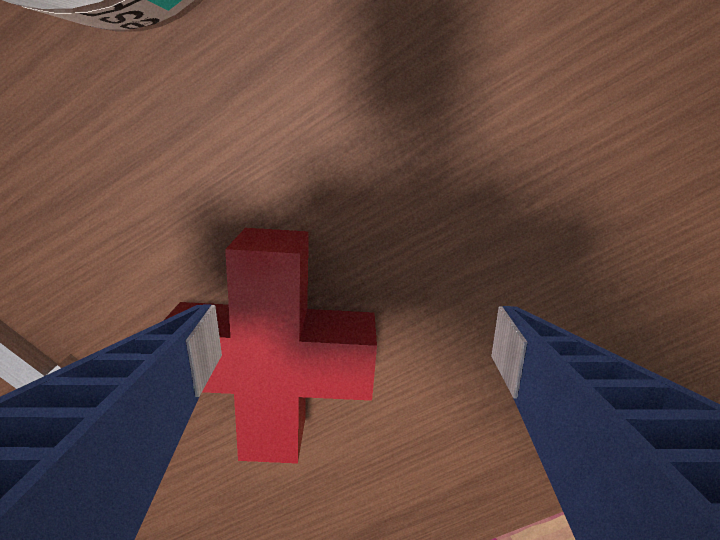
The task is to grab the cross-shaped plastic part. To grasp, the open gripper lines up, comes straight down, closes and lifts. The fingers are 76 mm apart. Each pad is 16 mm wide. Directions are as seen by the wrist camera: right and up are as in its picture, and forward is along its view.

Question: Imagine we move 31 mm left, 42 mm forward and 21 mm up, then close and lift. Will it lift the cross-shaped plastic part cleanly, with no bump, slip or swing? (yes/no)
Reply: yes

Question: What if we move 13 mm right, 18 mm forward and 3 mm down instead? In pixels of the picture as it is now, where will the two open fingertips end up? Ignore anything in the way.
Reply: (279, 331) and (518, 332)

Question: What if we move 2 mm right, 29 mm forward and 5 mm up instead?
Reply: (253, 304) and (473, 305)

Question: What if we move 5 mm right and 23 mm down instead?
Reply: (238, 414) and (514, 415)

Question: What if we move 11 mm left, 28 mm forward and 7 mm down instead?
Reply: (214, 339) and (436, 340)

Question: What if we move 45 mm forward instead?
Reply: (258, 313) and (456, 314)

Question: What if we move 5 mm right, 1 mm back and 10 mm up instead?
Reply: (236, 294) and (515, 296)

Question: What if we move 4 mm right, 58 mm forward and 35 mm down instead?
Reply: (275, 395) and (458, 396)

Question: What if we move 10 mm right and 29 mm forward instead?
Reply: (277, 318) and (497, 319)
